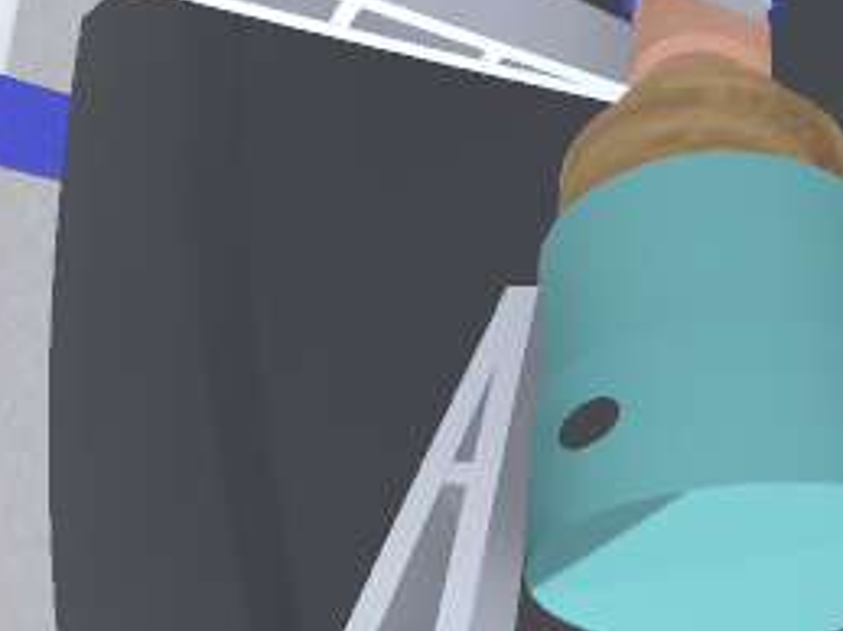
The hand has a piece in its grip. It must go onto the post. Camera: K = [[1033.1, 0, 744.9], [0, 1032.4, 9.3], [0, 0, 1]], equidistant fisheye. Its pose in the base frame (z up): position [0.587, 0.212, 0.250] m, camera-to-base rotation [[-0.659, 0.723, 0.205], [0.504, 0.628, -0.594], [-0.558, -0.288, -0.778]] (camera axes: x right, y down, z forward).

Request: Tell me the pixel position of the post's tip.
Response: (700, 93)
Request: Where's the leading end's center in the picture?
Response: (704, 138)
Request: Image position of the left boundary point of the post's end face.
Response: (639, 93)
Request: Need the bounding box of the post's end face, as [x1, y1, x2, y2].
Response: [640, 50, 761, 132]
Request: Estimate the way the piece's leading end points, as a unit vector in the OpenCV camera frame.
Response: [-0.09, -0.59, 0.81]
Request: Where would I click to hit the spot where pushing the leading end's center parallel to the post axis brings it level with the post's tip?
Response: (704, 93)
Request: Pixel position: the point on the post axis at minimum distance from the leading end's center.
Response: (700, 138)
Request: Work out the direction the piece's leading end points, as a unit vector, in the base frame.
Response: [-0.20, -0.89, -0.41]
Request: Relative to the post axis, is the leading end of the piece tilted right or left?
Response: Left
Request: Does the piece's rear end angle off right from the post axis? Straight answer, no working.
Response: Yes
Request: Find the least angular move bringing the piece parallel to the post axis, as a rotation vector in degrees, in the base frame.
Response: [-2, 4, -7]
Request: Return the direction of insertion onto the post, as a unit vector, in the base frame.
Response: [-0.33, -0.87, -0.36]
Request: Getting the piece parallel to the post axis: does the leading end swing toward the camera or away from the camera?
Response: Toward
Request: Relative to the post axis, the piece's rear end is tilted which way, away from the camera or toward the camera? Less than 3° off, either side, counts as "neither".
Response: Toward
